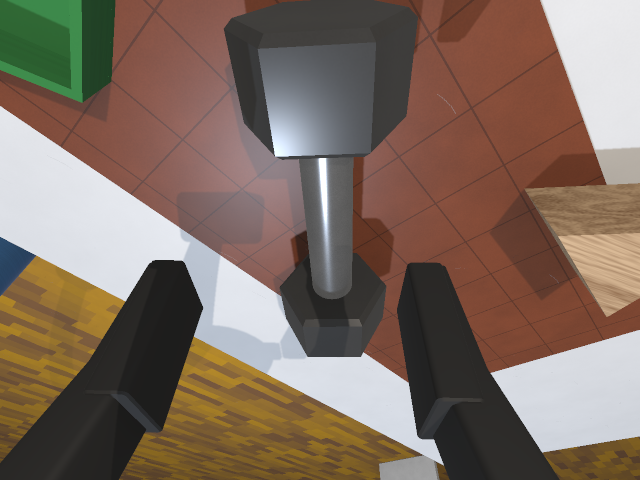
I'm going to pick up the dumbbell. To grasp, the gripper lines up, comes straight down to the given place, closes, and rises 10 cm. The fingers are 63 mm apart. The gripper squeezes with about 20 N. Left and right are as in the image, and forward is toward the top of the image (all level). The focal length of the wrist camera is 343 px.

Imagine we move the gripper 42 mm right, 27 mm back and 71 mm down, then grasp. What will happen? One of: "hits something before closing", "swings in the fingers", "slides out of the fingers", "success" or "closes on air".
hits something before closing

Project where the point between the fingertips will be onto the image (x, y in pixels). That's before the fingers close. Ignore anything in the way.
(393, 214)
